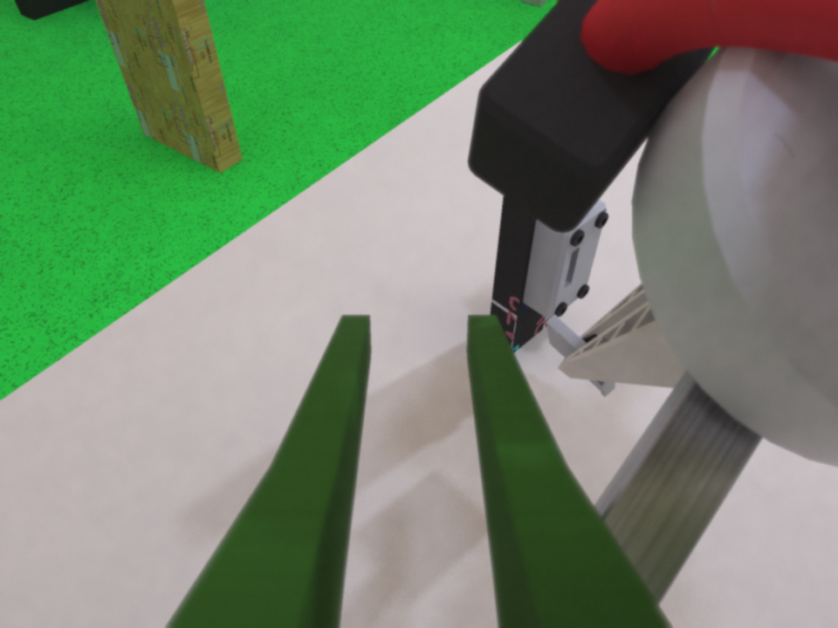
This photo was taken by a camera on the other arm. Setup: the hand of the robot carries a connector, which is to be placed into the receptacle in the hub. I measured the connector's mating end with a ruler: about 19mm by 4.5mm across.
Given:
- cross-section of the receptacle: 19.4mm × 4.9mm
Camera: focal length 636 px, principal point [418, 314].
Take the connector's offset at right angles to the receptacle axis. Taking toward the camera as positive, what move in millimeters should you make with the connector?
-5.1 mm
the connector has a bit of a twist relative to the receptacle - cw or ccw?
ccw
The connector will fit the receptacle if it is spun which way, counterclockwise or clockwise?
clockwise
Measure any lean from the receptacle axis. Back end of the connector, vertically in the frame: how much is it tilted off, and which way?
8°, down
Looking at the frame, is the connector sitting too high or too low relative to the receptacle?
Too low
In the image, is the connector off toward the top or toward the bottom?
Bottom
